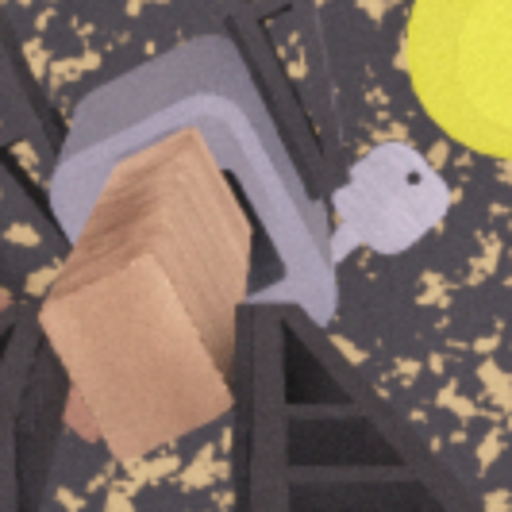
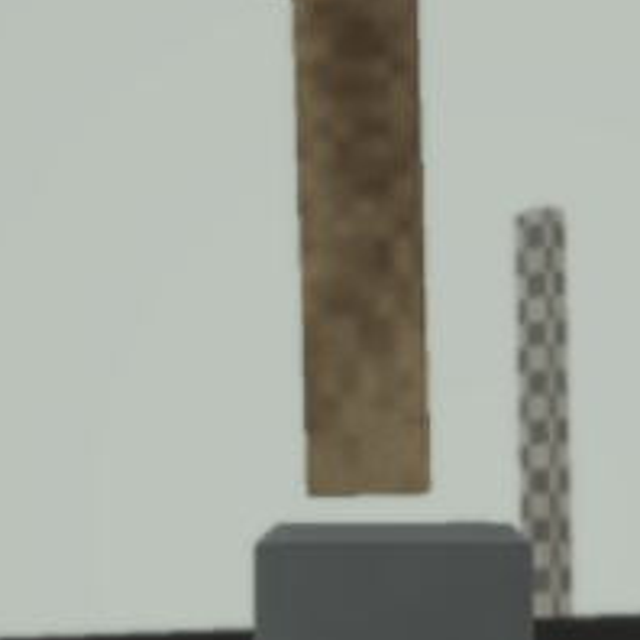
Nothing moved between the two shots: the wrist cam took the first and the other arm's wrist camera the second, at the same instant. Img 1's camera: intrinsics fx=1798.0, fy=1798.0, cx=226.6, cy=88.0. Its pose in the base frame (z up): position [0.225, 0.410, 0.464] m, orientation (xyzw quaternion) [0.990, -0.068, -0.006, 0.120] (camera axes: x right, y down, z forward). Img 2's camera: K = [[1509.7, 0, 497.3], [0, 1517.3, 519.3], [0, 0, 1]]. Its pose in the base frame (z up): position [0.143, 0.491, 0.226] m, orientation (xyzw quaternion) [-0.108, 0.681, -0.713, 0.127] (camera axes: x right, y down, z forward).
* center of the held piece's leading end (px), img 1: [182, 200]
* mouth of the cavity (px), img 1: [216, 243]
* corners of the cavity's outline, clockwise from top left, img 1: [140, 210], [230, 164], [291, 275], [202, 319]
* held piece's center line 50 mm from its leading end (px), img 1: [153, 301]
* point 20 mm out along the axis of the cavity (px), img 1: [214, 296]
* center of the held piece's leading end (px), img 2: [371, 493]
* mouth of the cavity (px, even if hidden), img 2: [371, 529]
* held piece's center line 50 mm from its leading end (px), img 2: [358, 24]
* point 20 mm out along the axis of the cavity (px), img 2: [371, 355]
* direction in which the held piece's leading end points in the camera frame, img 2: [0.02, 1.00, 0.05]
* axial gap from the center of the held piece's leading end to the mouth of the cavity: 3.6 mm
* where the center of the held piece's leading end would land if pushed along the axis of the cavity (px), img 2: [371, 526]
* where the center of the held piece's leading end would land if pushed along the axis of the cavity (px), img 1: [183, 192]
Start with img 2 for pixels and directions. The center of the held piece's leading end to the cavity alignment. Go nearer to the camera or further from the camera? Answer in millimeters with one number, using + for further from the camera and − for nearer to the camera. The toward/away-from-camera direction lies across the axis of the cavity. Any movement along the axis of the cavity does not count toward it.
+8.4
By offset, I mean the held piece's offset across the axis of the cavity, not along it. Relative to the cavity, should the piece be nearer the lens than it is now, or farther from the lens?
Farther
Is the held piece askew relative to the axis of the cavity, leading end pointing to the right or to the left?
right
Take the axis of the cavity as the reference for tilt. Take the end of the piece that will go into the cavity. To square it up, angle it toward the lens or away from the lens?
Toward the lens
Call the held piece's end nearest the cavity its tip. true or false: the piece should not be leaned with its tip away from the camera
true
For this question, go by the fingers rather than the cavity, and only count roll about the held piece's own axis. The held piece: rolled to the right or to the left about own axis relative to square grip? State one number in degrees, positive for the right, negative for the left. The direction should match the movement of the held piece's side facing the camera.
+27
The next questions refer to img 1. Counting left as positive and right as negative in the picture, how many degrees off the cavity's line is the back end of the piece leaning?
2°
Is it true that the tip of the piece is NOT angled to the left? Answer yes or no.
yes
